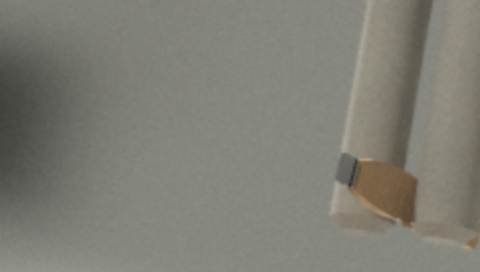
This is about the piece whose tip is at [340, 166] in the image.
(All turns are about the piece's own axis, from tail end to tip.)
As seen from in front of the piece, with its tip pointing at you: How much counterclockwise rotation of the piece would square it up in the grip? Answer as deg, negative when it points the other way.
6
